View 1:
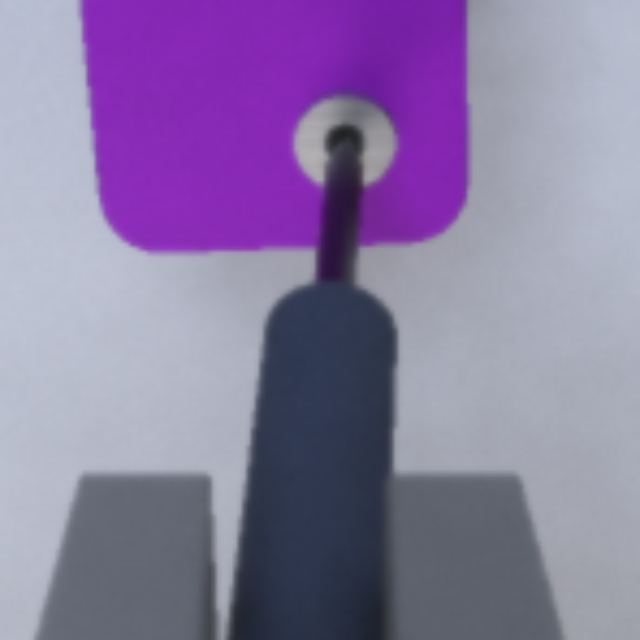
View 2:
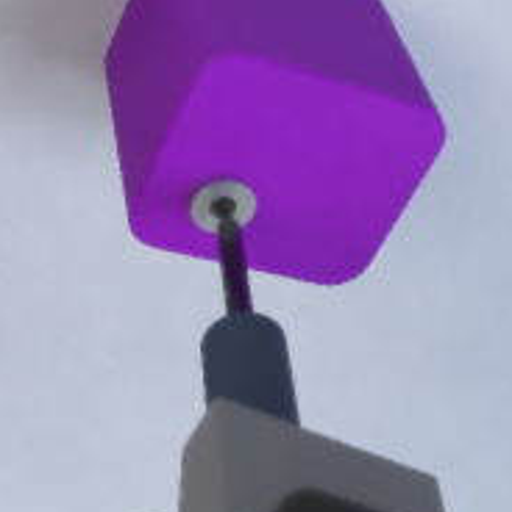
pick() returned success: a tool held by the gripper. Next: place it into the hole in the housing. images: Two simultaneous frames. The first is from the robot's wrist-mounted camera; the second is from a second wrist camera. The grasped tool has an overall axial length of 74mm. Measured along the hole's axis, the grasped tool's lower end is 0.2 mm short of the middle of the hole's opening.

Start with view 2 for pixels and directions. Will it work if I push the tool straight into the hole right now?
No. Swing the tool's back end 4° right and 7° farther from the camera, pivoting on its tip. Then push it straight in.
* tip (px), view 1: (346,139)
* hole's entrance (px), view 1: (344,143)
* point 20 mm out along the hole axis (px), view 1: (350,255)
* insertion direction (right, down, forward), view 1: [0.00, -0.56, 0.83]
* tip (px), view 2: (226,210)
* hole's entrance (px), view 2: (223,207)
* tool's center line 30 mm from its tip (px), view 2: (246,366)
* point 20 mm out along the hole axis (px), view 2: (251,319)
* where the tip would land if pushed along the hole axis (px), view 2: (226,209)
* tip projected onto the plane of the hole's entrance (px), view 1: (346,138)
